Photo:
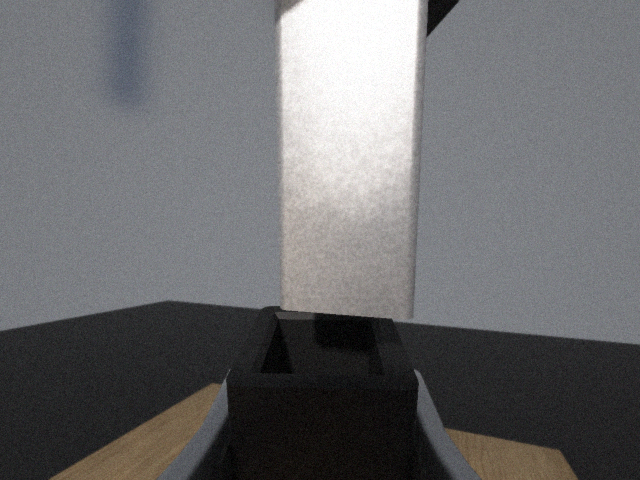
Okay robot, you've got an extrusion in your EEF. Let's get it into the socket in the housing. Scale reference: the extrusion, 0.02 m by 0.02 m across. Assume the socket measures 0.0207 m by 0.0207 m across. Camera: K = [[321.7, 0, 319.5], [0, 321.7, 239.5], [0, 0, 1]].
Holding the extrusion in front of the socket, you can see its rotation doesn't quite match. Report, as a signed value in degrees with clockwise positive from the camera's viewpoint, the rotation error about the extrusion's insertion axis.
+10 degrees

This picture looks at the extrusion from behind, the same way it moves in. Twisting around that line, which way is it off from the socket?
Clockwise.

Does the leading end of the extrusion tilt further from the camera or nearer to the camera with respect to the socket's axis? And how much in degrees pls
nearer, 3°

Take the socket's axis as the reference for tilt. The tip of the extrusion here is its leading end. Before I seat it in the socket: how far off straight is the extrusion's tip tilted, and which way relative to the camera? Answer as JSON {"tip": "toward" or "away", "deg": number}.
{"tip": "toward", "deg": 3}

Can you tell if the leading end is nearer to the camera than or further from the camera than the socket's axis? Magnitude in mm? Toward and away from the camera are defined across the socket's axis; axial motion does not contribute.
nearer, 3.4 mm

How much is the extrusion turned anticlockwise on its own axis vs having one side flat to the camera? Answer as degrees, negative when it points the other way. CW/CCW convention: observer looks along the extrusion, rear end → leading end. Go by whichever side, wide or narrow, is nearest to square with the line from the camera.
-6

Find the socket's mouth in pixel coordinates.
(323, 337)

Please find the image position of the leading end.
(350, 293)

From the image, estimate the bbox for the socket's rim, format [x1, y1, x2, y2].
[258, 314, 386, 371]

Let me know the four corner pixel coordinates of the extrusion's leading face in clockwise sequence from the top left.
(308, 275), (406, 281), (414, 320), (277, 309)

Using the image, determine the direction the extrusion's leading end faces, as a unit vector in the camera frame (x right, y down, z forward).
[0.00, 0.99, 0.15]

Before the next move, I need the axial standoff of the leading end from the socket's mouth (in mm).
10.5 mm

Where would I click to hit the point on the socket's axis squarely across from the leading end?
(323, 286)

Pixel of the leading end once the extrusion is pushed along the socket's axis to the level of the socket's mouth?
(349, 348)

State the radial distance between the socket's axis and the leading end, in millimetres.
6.0 mm
